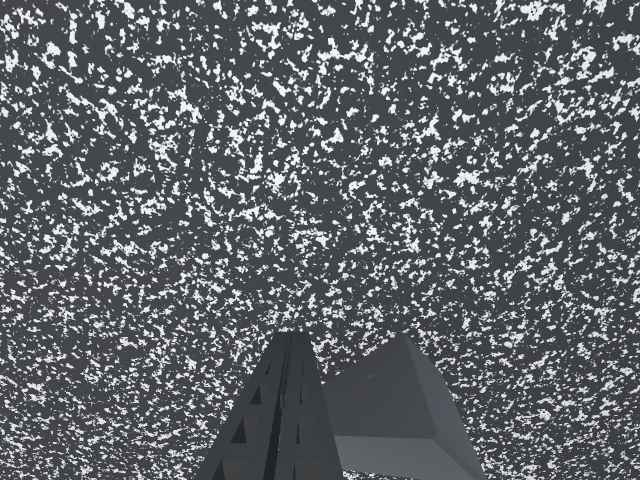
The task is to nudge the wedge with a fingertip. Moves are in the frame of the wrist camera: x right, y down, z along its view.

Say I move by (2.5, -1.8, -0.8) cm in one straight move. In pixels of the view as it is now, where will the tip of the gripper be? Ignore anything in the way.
(372, 286)

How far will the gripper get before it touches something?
All the way

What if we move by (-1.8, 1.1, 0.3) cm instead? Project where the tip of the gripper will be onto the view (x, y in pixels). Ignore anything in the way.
(238, 368)
